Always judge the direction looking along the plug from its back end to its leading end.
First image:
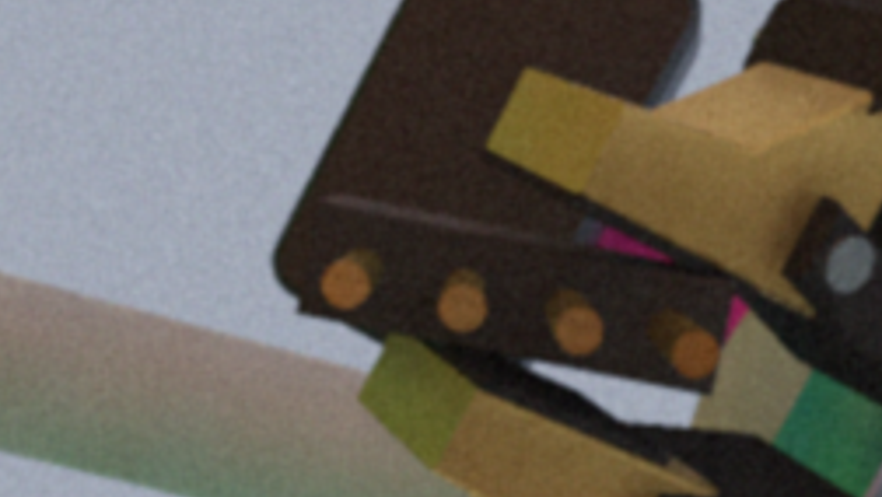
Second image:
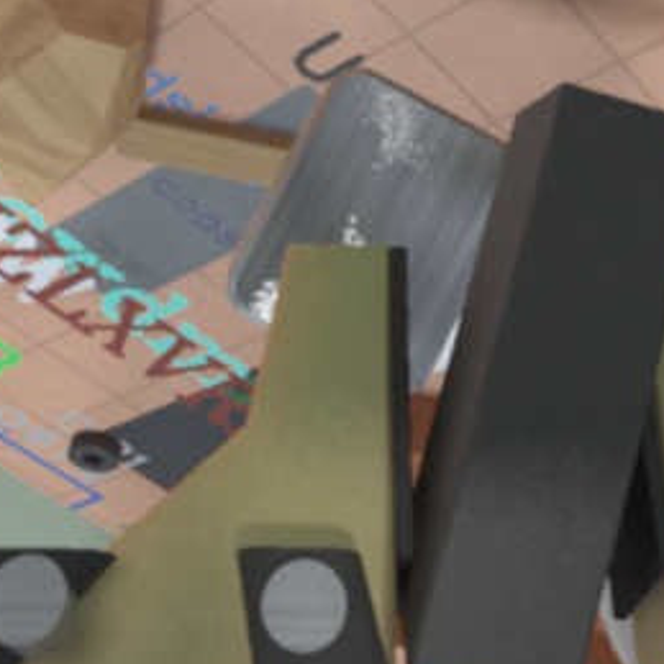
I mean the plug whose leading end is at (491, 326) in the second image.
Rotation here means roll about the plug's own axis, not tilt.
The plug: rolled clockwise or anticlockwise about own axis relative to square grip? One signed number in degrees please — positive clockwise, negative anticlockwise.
16
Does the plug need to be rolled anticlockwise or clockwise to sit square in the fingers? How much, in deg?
Anticlockwise, 16 degrees
